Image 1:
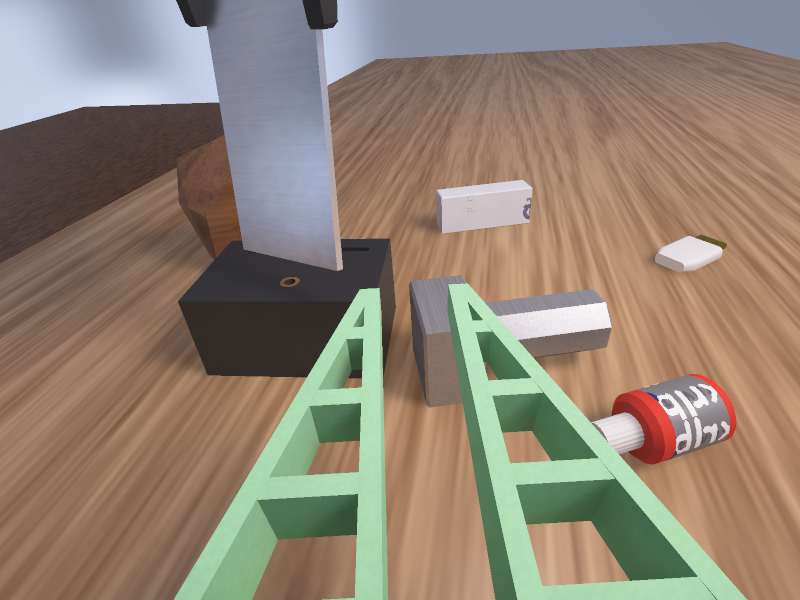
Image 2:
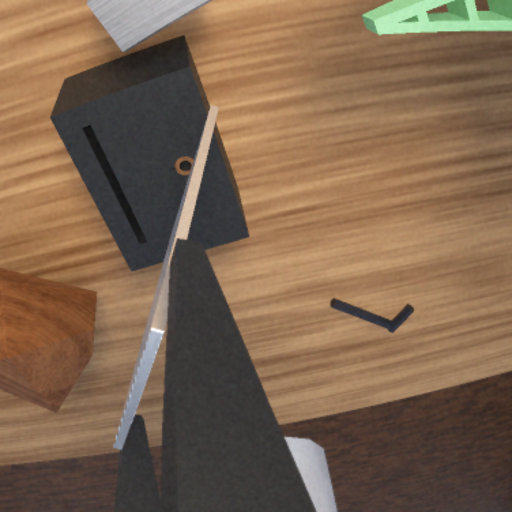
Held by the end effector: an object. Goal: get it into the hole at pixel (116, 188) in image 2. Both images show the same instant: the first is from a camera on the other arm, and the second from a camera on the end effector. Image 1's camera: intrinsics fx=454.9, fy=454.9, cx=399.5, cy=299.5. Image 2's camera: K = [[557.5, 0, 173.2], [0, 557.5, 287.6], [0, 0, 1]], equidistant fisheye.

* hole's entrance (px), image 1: (307, 249)
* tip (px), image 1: (288, 258)
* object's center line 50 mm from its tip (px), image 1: (269, 110)
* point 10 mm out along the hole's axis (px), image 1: (303, 228)
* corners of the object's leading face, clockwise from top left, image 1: (243, 249), (249, 248), (343, 269), (337, 271)
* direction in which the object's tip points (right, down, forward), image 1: [0.04, 0.93, 0.36]
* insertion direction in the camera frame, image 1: [0.06, 0.83, 0.55]
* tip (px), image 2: (193, 172)
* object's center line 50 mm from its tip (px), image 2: (166, 277)
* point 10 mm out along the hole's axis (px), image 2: (115, 203)
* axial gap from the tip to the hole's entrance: 11.9 mm
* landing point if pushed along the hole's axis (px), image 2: (191, 155)
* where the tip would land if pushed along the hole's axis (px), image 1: (295, 286)
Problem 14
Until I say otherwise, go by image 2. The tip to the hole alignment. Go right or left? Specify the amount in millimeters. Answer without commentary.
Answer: left, 26.8 mm
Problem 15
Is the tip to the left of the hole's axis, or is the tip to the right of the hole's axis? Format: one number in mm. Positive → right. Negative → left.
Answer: 26.8
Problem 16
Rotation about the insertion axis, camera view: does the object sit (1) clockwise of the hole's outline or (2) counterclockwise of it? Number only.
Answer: 1
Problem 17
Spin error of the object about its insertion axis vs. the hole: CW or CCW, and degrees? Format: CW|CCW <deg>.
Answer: CW 33
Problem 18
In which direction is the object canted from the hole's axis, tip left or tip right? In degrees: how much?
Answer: right, 12°
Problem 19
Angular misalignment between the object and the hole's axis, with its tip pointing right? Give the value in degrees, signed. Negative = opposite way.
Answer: 12
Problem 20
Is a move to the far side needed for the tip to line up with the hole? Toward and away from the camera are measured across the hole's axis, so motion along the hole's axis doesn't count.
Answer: yes
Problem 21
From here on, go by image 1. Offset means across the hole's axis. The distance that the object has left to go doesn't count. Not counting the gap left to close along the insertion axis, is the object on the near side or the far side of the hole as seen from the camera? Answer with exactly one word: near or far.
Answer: near
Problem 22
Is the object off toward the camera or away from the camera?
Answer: toward the camera
